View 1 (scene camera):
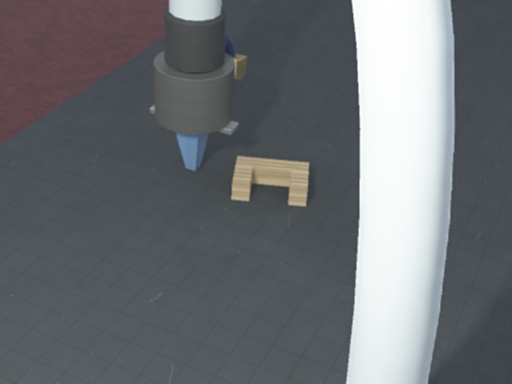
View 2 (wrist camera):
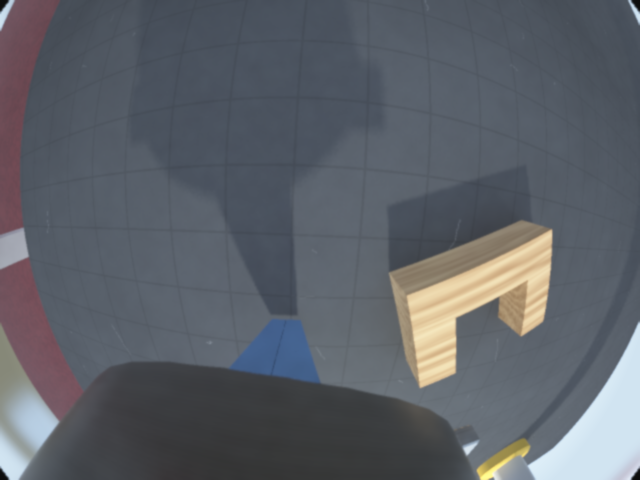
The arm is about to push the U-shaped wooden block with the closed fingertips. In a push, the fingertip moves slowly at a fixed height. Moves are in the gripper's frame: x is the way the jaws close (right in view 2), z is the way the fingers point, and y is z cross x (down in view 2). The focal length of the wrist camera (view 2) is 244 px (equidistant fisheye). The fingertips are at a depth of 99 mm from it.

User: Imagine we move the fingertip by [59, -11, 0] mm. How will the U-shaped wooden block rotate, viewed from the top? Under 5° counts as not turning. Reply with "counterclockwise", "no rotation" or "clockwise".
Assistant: no rotation

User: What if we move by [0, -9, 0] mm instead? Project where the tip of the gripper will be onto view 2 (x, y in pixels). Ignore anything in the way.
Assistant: [286, 311]

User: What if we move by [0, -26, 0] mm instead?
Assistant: [285, 273]

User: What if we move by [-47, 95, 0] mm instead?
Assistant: [226, 431]
